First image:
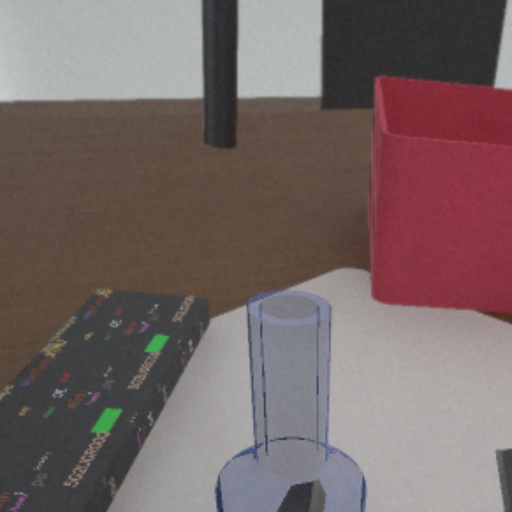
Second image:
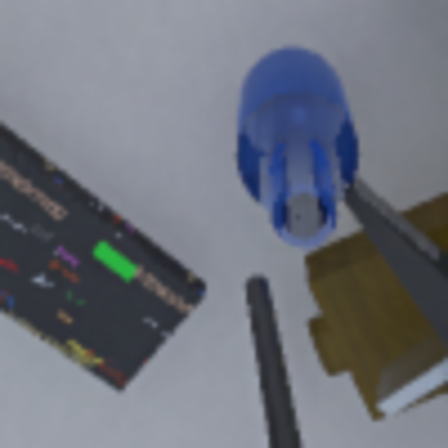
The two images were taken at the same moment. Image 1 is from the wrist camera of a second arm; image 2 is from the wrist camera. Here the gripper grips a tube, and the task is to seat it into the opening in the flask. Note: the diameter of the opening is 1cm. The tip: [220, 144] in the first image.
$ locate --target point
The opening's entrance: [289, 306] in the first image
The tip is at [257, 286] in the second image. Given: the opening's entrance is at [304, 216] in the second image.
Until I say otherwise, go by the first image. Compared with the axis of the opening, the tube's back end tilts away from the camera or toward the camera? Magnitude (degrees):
Toward, 2°
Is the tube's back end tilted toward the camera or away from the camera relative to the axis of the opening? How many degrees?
Toward, 2°
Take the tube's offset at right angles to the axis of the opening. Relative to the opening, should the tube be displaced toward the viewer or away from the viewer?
Toward the viewer
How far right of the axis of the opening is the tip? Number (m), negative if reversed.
-0.0097
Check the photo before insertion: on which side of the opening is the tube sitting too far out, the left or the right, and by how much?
The left, 9.7 mm
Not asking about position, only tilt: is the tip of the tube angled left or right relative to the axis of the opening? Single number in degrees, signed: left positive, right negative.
+4
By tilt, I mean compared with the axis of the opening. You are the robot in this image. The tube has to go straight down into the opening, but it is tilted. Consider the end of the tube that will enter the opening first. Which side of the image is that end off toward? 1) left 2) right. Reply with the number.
1
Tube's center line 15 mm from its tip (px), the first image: [220, 28]
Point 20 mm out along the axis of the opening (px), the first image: [287, 182]
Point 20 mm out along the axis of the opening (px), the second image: [308, 253]
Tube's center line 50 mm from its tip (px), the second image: [279, 410]
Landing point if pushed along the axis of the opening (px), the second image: [257, 240]
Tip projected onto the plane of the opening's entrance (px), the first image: [230, 290]
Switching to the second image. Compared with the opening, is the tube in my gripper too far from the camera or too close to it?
It's too far from the camera.
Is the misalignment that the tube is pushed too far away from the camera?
Yes
